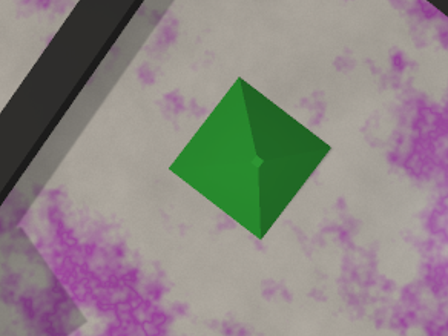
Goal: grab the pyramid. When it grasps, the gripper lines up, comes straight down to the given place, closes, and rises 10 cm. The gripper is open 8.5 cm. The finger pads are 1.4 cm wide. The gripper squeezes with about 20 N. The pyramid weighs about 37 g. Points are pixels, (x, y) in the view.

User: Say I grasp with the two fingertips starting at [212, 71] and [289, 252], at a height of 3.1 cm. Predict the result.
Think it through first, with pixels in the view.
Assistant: Way in: clear.
The fingers overlap it by 0.4 cm from their tips.
They meet a corner or a slope.
That's too steep for friction to hold.
Answer: It slips out of the fingers as they lift.
